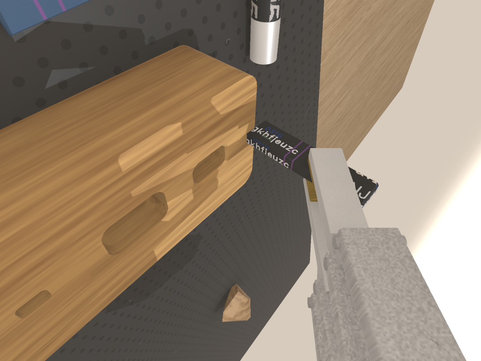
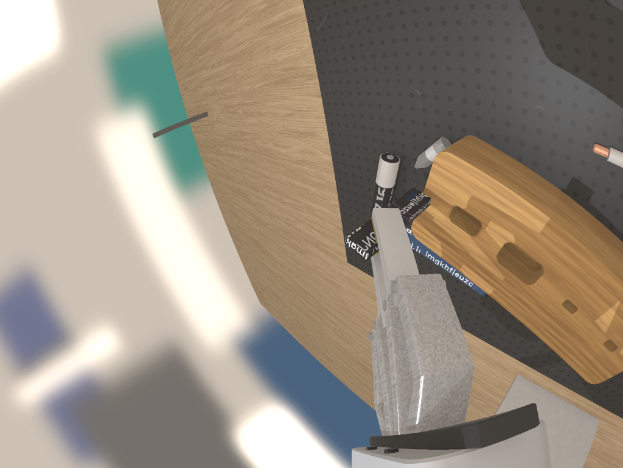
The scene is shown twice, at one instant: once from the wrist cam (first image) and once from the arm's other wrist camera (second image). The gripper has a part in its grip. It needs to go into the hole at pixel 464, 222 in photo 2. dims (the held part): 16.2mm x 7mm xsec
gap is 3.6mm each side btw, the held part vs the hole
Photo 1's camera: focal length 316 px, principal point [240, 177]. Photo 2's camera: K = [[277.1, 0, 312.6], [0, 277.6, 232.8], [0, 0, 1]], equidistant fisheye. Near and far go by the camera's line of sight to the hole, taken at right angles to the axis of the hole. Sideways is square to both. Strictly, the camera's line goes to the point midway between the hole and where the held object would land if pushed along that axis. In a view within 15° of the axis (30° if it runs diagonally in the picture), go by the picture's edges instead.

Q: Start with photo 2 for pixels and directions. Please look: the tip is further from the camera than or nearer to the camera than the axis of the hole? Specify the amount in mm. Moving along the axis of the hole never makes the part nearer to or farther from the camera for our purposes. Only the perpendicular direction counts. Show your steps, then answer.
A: Photo 2: tip at [421, 196], hole at [464, 222]
Photo 1: tip at [255, 130], hole at [211, 165]
Let g be the gap along the axis, d the offset away from photo 2's camera, and s the offset downward in photo 2
s ≈ -32.8 mm
In photo 2 it looks 6.5 mm out along the axis: 0.61 g + 0.78 d + 0.11 s = 6.5
In photo 1 it looks 9.5 mm out along the axis: 0.86 g - 0.32 d - 0.4 s = 9.5
Solving: g = 0.5 mm, d = 12.6 mm
Answer: further, 12.6 mm
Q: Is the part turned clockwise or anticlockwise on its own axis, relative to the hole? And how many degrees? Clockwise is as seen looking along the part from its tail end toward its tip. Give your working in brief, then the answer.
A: Across its tip, its midline runs from [413, 190] to [430, 201]
Matched to the hole, that would run from [413, 190] to [430, 201]
So it's rolled about 0°
Answer: 0 degrees
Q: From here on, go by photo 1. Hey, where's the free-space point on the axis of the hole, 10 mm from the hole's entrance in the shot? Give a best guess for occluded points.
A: [225, 175]
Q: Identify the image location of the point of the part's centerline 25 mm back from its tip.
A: [290, 151]
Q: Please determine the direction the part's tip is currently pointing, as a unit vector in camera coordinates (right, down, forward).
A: [-0.74, -0.51, 0.44]
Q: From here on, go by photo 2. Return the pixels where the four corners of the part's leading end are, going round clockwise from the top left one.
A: [414, 187], [431, 198], [429, 204], [412, 193]
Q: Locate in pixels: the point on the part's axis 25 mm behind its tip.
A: [402, 212]
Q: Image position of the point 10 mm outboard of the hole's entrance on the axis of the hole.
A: [457, 229]
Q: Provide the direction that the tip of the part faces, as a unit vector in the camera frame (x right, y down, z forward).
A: [0.74, -0.49, 0.46]
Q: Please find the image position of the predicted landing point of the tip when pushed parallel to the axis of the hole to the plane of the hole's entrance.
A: [421, 195]
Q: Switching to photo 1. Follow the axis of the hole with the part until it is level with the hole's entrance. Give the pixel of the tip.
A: [254, 130]
